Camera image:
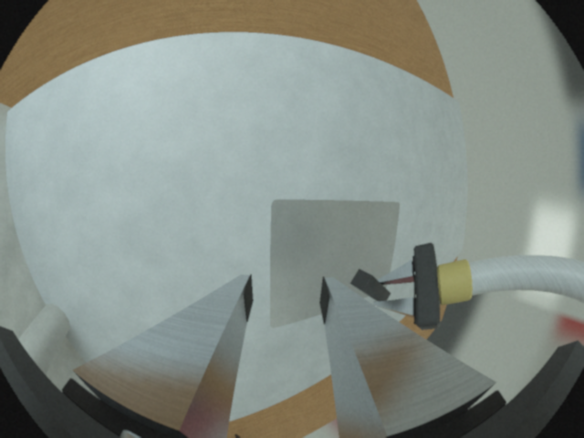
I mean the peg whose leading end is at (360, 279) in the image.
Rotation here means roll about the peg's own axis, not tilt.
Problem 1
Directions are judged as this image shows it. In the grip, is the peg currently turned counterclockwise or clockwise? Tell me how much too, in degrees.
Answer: clockwise, 31.2°
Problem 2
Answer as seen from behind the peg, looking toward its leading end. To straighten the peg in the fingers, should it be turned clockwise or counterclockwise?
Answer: clockwise
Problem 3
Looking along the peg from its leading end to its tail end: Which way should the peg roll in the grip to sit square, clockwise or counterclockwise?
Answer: counterclockwise
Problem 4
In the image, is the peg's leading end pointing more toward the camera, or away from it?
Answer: toward
